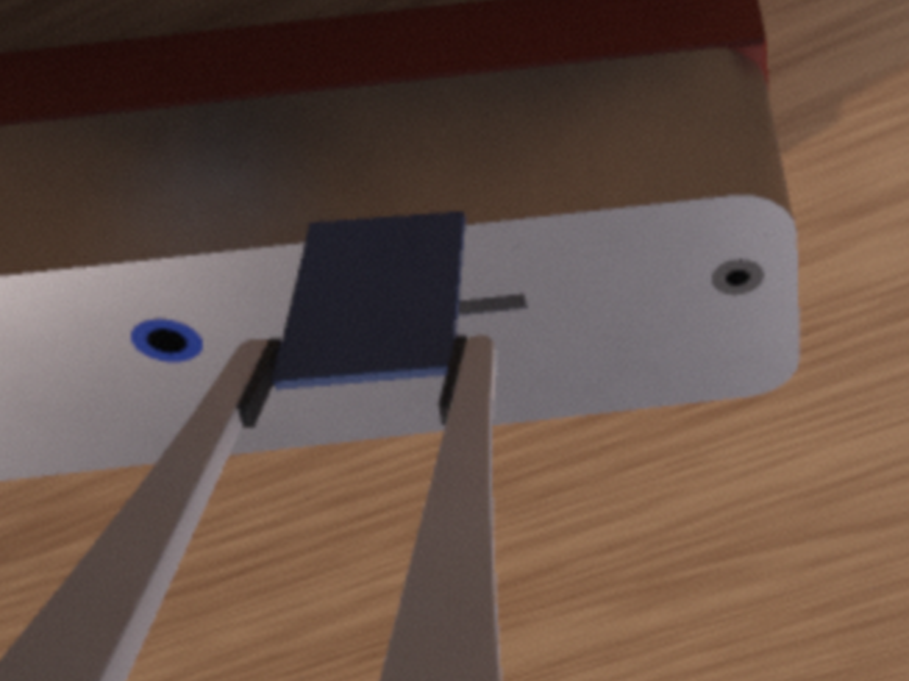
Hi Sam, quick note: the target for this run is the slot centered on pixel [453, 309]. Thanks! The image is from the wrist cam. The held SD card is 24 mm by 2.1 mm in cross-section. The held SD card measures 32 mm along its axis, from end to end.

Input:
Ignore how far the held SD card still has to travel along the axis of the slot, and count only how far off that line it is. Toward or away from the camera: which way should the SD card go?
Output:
Away from the camera

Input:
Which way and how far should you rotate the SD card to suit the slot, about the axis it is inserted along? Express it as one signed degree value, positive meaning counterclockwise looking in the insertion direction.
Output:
+4°

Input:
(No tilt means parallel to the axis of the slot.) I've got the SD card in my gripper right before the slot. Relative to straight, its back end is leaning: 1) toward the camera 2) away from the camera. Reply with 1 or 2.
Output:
1

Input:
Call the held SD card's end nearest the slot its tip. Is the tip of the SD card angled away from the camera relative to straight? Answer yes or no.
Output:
yes

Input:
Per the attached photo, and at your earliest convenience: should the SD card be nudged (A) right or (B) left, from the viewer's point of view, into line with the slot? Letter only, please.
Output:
A

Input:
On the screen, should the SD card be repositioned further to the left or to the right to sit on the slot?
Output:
It should be repositioned further to the right.

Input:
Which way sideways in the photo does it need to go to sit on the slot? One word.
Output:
right
